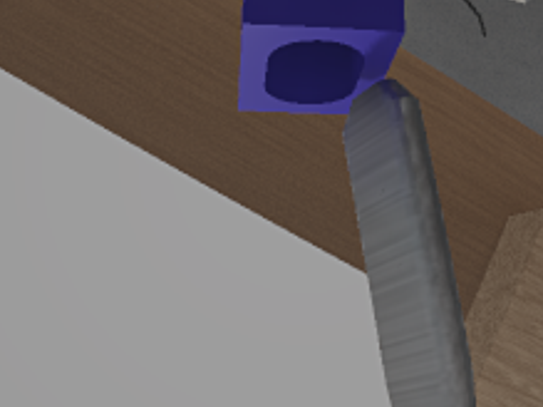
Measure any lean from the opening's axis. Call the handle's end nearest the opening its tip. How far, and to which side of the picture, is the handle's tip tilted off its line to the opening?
9° to the left
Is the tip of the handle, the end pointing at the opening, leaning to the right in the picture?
No
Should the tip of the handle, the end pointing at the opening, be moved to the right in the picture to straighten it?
Yes
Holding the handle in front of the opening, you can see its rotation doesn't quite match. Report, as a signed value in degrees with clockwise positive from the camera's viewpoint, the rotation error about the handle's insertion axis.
+26 degrees
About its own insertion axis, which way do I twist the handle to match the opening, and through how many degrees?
Counterclockwise, through 26 degrees.
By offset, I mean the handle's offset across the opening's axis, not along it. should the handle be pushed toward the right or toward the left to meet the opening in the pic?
toward the left
